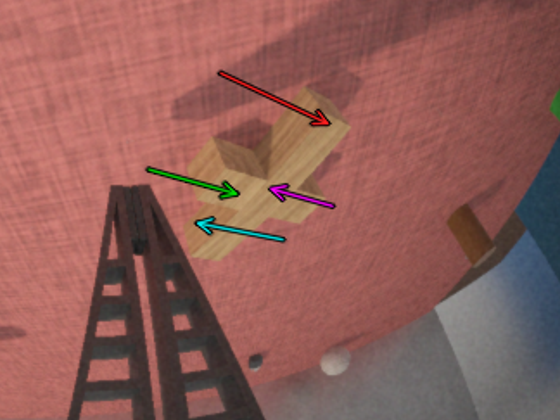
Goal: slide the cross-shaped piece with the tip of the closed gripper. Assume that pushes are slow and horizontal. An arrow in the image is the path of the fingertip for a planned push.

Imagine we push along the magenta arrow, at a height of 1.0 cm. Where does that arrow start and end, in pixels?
From (332, 206) to (271, 189)

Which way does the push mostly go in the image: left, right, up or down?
left

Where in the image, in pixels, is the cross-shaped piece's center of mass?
(261, 184)

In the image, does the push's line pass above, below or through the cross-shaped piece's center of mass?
Through it

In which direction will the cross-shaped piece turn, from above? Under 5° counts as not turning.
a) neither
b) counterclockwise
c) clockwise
a
